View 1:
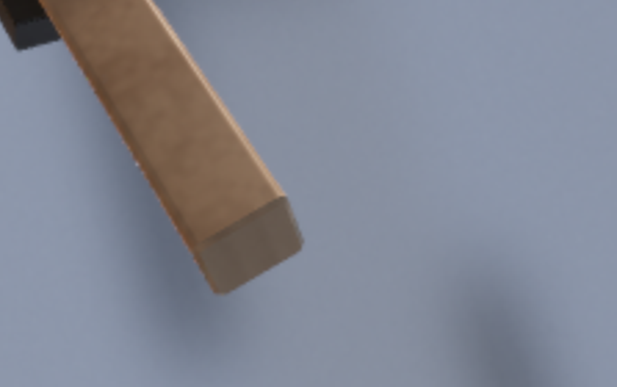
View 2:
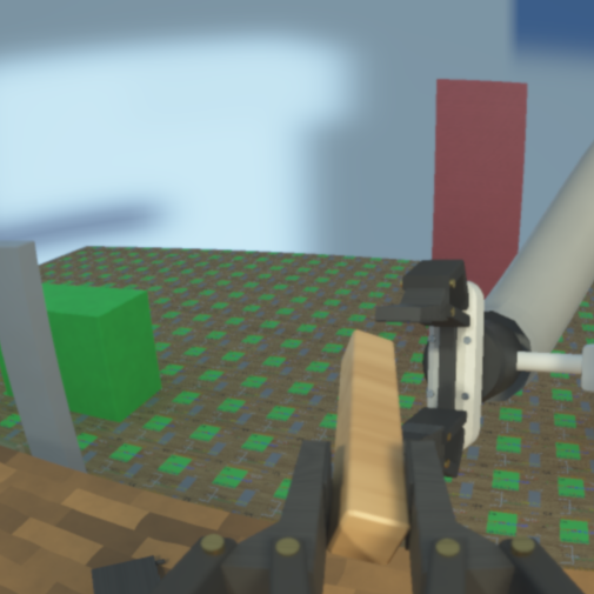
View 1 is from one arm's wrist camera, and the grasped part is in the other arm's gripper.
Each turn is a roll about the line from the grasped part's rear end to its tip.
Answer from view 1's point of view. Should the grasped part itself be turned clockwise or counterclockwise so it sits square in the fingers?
clockwise

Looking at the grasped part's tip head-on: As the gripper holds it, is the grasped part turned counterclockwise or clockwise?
counterclockwise
